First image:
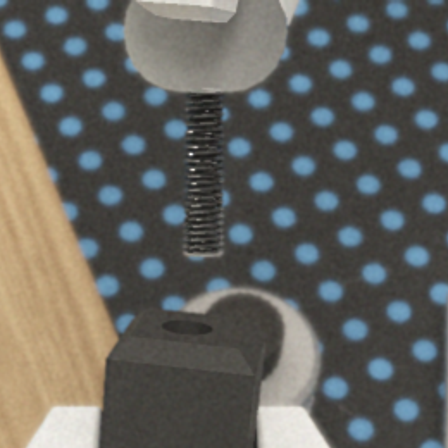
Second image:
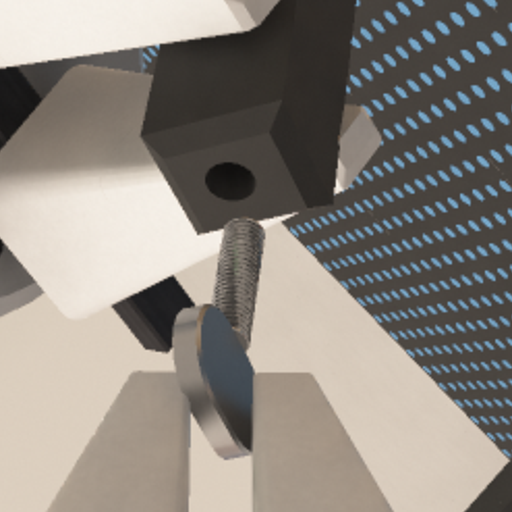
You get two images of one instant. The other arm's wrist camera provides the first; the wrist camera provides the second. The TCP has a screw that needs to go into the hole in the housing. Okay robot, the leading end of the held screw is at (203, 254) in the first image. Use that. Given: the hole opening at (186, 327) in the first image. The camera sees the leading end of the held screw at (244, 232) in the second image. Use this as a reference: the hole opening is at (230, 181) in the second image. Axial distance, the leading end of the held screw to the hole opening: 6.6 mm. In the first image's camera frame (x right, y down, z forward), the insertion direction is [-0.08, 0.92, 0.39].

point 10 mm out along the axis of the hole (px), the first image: (195, 220)
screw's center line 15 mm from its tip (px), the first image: (205, 84)
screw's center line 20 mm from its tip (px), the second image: (219, 387)
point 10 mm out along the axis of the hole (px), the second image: (217, 258)
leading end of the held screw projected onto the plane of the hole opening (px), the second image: (252, 183)
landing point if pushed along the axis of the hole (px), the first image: (197, 323)
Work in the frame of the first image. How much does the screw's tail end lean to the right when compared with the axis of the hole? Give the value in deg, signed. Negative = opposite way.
-4.2
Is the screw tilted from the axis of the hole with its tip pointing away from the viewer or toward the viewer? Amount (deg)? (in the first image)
toward, 2.7°
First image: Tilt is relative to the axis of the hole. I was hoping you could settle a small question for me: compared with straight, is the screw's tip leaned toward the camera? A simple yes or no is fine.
Yes
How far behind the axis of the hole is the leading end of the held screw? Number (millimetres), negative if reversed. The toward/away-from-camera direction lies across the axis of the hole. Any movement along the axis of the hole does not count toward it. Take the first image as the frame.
1.8
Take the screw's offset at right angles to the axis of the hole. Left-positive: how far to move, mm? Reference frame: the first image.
1.0 mm
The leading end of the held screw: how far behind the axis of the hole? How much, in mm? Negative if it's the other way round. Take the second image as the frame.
-0.3
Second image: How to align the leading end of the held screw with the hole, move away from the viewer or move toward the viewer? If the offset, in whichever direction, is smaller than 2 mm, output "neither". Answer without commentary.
neither
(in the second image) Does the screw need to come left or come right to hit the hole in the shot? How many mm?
Left, 2.0 mm
